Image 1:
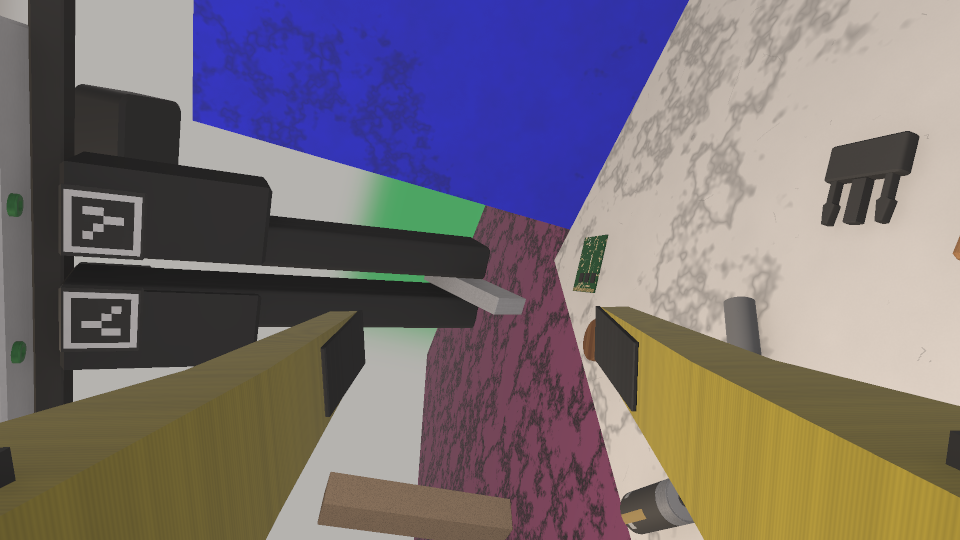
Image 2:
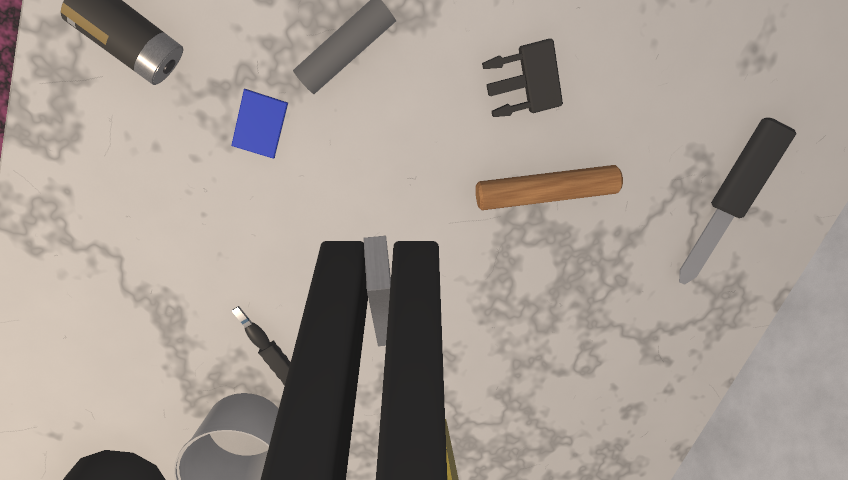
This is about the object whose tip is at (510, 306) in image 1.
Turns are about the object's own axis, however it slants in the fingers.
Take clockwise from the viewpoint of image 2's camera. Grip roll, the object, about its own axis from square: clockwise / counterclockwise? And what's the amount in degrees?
counterclockwise, 7°
